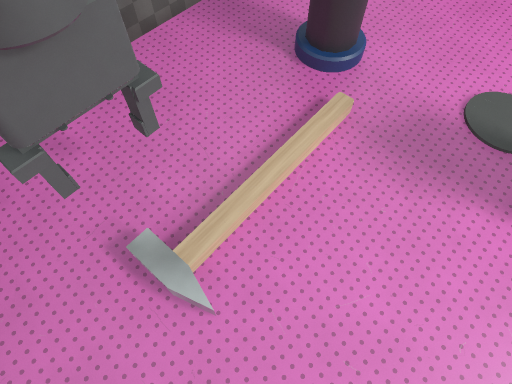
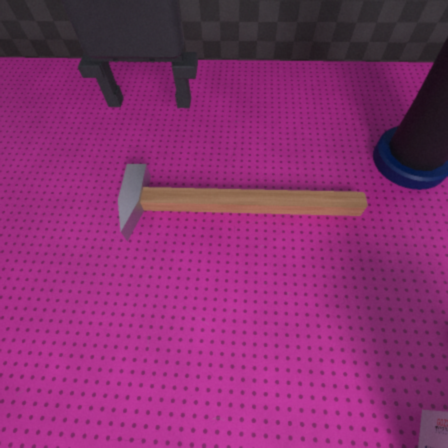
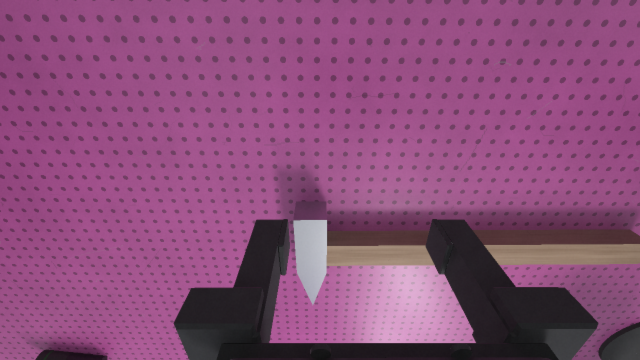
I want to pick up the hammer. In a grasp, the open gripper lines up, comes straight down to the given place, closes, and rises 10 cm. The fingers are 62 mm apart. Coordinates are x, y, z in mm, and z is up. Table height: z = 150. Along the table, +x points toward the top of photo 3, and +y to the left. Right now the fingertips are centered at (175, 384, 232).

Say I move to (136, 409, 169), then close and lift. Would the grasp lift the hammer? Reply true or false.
true

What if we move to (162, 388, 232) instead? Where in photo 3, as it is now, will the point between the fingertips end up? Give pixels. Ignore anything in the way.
(347, 254)

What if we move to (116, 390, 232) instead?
(339, 316)

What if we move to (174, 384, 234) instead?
(359, 238)

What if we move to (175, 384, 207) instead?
(352, 201)

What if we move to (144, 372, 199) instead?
(367, 236)

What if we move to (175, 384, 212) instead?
(353, 207)

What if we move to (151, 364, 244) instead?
(403, 292)
